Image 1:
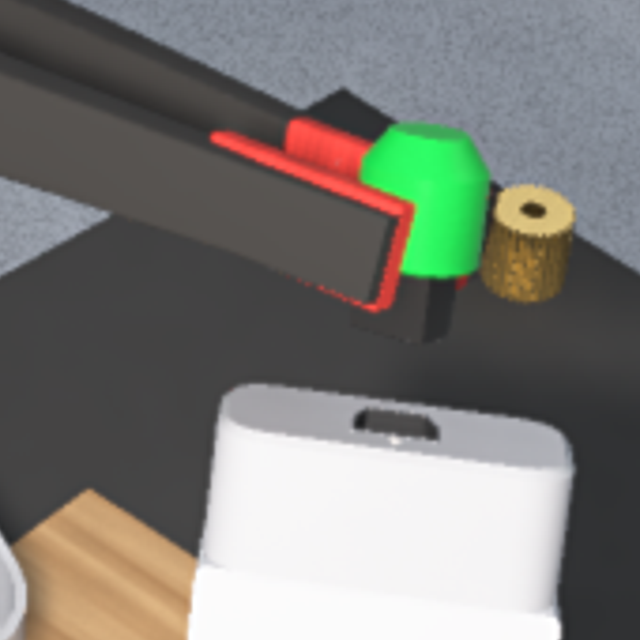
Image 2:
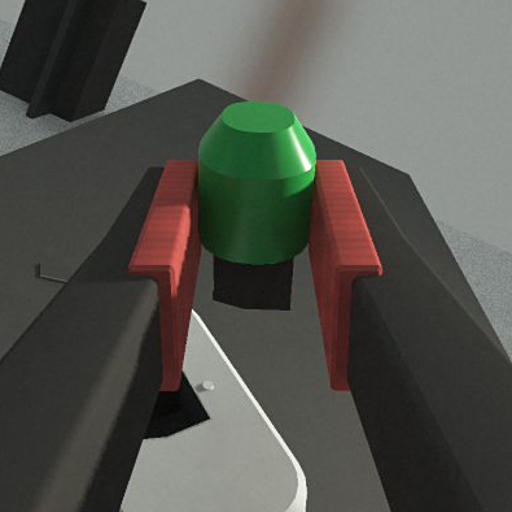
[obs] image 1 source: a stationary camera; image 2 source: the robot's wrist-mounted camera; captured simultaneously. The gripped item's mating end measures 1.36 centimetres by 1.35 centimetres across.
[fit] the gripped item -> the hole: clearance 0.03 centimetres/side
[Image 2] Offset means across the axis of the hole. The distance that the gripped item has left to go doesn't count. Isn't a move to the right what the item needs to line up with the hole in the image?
No

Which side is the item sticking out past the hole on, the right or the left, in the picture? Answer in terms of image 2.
right

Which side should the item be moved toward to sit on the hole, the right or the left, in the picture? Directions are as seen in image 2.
left

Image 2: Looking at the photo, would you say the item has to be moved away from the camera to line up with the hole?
No

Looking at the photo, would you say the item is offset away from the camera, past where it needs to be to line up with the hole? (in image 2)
Yes

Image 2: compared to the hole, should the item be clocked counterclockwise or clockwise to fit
counterclockwise

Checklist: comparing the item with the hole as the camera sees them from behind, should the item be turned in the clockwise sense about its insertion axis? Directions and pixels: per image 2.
No
